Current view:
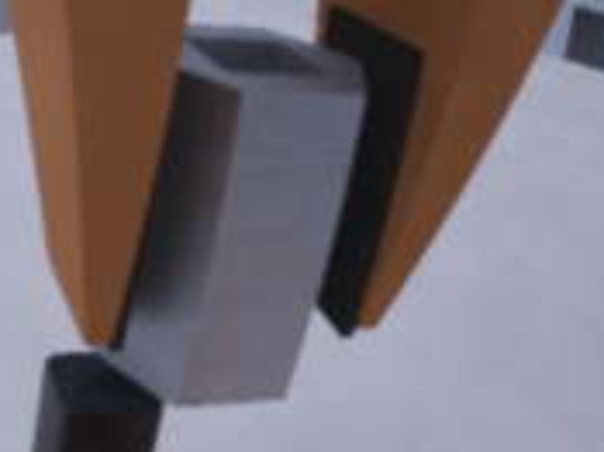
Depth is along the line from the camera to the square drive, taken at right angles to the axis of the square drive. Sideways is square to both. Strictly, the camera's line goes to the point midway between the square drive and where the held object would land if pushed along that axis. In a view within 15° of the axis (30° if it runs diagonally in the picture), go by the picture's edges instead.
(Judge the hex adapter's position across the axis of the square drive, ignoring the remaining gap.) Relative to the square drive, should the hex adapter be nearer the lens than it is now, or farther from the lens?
Nearer
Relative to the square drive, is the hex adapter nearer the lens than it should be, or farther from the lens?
Farther
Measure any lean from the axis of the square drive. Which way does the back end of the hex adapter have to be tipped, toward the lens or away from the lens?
Away from the lens
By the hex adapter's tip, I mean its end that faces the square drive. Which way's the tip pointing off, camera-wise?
Away from the camera.
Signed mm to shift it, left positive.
8.0 mm
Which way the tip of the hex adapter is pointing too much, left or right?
It points too much to the left.
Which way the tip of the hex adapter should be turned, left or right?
It should be turned to the right.
